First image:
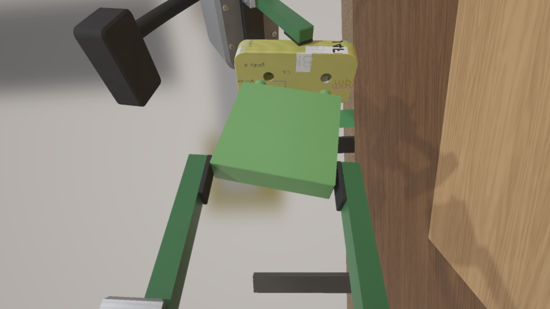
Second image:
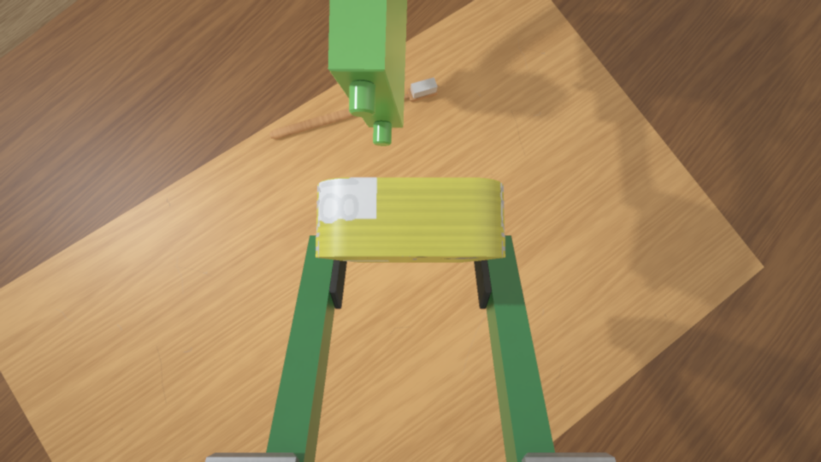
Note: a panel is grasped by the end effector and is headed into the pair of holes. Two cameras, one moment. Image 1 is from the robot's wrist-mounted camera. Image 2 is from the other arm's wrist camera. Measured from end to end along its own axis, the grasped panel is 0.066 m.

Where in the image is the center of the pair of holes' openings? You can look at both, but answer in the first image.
(297, 77)

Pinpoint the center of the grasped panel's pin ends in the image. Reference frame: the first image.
(292, 88)

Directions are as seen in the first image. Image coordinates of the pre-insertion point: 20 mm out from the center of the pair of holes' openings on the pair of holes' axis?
(296, 96)

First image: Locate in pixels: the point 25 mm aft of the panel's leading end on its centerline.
(285, 117)

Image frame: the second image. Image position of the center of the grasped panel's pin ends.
(373, 132)

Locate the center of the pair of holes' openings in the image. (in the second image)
(403, 209)

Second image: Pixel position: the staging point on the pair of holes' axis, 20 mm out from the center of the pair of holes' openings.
(403, 146)

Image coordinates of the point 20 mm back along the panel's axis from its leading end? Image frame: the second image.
(375, 66)

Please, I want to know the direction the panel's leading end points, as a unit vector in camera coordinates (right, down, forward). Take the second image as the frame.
[-0.03, 1.00, 0.02]

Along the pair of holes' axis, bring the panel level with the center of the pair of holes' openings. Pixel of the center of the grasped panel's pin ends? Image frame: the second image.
(372, 207)

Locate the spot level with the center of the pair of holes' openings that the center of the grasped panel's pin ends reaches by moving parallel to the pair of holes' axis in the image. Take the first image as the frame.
(293, 65)

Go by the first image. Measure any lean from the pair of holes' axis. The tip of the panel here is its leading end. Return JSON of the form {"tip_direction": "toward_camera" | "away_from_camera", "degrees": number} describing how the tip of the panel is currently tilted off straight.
{"tip_direction": "toward_camera", "degrees": 2}

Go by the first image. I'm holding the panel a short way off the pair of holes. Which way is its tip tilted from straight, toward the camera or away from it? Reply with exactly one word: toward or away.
toward

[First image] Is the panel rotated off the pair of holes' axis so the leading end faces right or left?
right

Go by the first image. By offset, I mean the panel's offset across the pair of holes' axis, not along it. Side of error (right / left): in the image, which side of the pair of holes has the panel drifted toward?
Left

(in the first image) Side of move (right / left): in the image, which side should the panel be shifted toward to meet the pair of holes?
Right

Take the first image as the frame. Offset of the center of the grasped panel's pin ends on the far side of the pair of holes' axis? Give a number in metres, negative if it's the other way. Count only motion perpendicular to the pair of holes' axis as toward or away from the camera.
-0.0092

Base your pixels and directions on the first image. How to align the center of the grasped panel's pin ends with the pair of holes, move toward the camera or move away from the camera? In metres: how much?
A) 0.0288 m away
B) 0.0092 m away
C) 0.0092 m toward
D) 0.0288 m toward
B

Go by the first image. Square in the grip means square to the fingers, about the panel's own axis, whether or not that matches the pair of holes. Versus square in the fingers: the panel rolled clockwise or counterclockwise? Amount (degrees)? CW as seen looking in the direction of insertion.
0 degrees

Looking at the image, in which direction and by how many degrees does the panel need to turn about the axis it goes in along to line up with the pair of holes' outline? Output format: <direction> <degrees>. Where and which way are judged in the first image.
counterclockwise 3

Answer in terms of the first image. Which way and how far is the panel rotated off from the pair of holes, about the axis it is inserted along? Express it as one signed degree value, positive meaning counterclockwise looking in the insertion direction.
-3°
